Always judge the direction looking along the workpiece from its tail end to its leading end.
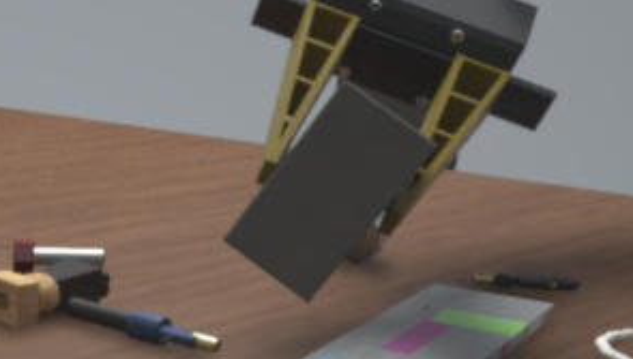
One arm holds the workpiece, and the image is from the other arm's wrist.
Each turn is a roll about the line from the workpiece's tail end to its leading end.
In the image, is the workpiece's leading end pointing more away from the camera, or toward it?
Toward
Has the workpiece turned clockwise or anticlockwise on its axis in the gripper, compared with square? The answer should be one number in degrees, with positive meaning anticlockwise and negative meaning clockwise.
13
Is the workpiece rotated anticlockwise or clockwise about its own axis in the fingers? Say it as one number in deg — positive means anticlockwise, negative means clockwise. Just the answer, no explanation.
13
